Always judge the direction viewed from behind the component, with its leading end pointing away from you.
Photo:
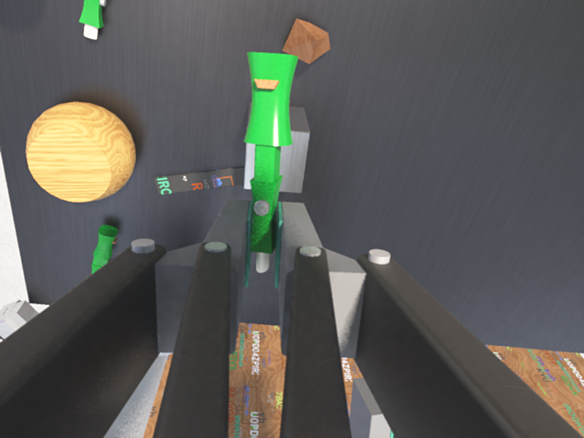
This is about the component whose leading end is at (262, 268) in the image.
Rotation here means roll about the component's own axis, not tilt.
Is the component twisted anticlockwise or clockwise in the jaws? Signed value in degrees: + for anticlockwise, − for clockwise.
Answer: -11.5
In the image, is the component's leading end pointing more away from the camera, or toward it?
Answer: away
